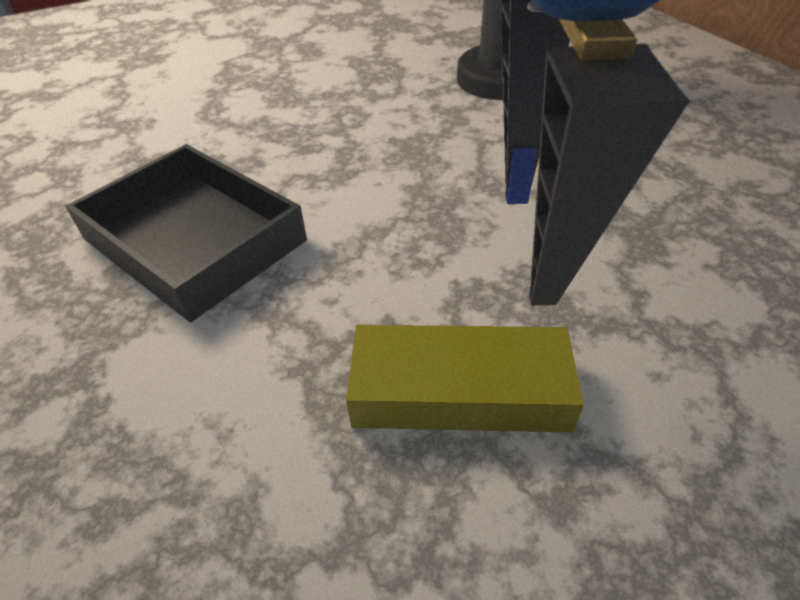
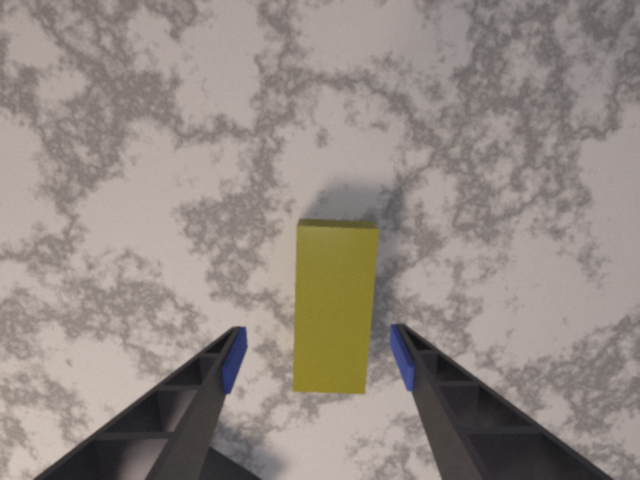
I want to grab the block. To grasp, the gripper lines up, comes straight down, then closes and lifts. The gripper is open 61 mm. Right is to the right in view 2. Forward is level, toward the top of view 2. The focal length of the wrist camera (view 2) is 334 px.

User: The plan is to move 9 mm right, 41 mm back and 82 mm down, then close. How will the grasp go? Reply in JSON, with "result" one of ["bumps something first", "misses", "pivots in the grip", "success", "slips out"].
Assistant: {"result": "success"}

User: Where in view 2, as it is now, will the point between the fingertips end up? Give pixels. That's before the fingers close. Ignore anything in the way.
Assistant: [331, 327]
